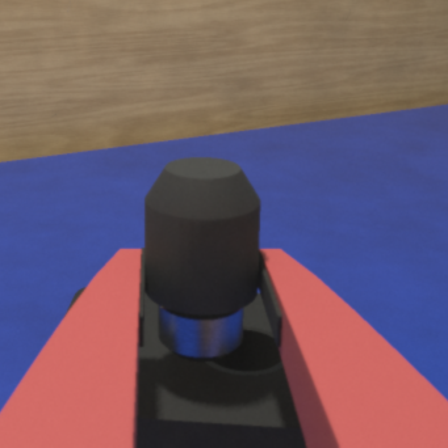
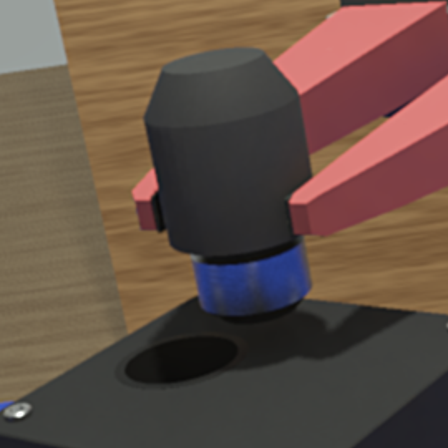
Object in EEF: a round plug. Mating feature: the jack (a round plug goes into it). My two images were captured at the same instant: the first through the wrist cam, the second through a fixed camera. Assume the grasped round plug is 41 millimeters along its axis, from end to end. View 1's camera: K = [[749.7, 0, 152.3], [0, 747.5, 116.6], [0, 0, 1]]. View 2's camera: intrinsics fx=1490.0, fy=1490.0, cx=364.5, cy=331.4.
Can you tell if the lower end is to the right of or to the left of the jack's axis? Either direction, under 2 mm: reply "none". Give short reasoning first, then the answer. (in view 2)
Lower end at [259, 308], jack at [181, 359]
Gap along the axis ≈ 6.0 mm
Pushed straight in, it lands at [265, 341]
Its miss has a component of 85.7 px to the right
Scale that way ≈ 6.09 px/mm
Offset = 85.7 / 6.09 = 14.1 mm
=> Right
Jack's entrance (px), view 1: [243, 349]
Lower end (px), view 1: [200, 346]
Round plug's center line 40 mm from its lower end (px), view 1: [202, 174]
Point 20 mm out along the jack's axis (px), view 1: [246, 270]
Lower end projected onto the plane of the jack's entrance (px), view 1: [199, 370]
